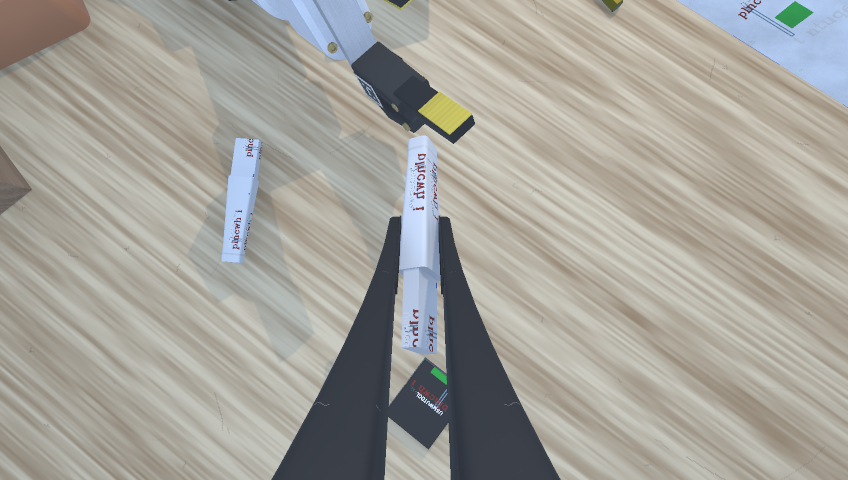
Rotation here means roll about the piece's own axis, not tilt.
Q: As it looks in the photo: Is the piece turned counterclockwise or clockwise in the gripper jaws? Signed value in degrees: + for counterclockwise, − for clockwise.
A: 25
